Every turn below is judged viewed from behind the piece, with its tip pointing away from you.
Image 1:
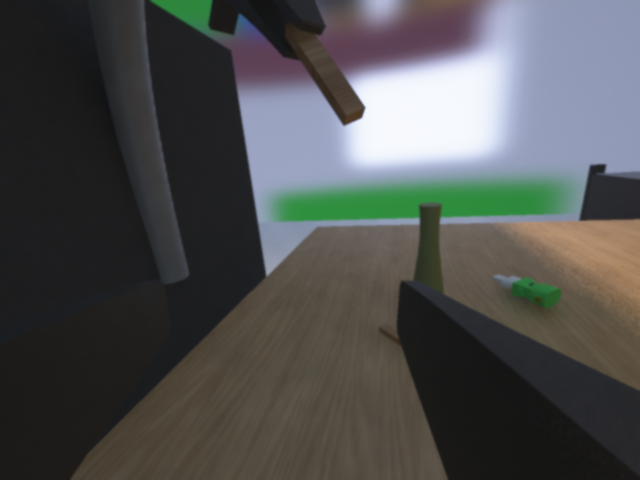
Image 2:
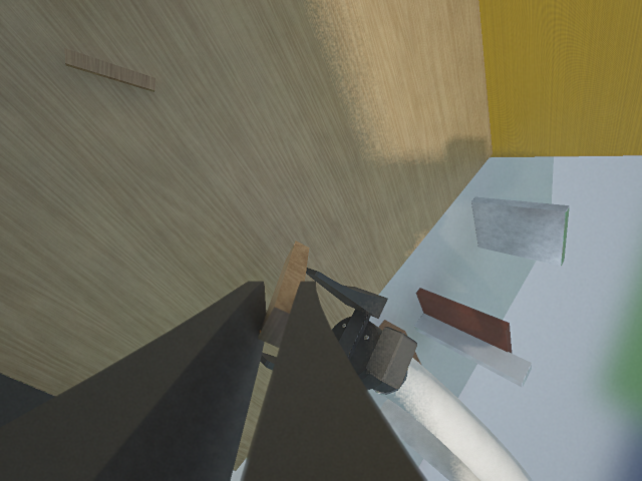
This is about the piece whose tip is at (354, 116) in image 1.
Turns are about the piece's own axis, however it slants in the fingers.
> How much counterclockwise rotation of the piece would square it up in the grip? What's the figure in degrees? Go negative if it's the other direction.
28

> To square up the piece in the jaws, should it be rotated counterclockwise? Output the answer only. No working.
Yes
